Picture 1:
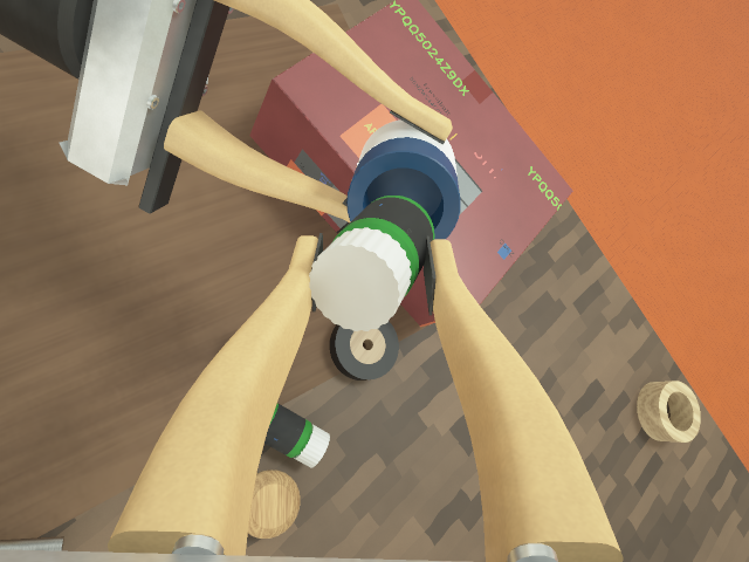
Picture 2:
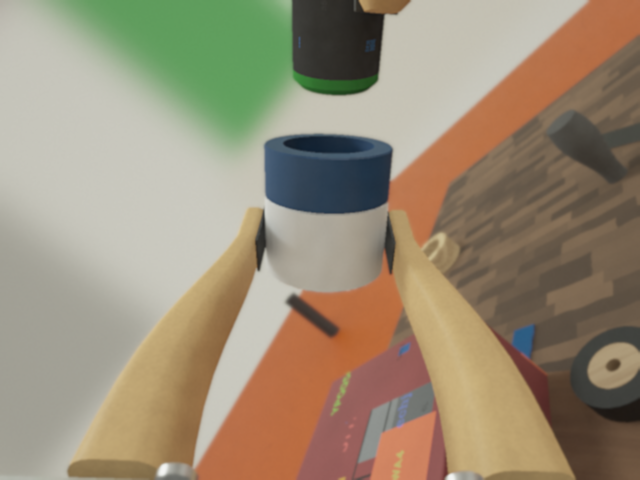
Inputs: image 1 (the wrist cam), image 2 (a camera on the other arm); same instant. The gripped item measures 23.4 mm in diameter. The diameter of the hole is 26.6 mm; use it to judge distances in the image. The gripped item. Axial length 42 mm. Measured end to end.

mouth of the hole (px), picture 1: x=403, y=206
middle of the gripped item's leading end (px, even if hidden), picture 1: x=397, y=231
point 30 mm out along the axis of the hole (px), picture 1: x=398, y=249
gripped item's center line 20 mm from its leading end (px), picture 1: x=379, y=255
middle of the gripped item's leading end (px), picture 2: x=335, y=84
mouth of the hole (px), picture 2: x=328, y=143
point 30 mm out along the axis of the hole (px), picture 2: x=332, y=29
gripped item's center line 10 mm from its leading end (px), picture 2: x=336, y=45
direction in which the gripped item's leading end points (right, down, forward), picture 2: [-0.02, 0.81, 0.59]
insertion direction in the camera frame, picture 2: [-0.03, 0.92, 0.39]
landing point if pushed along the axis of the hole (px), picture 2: x=333, y=144
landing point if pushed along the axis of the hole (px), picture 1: x=399, y=209

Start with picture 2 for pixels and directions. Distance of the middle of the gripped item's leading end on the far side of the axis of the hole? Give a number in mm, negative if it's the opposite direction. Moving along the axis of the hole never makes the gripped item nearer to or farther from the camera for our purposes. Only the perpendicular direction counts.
0

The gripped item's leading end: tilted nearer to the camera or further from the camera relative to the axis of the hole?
further

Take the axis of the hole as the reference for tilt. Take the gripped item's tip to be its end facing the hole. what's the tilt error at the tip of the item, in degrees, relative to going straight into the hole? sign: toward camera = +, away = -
-13°

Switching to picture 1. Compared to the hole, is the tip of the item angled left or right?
Right.

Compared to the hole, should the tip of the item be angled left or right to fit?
Left.
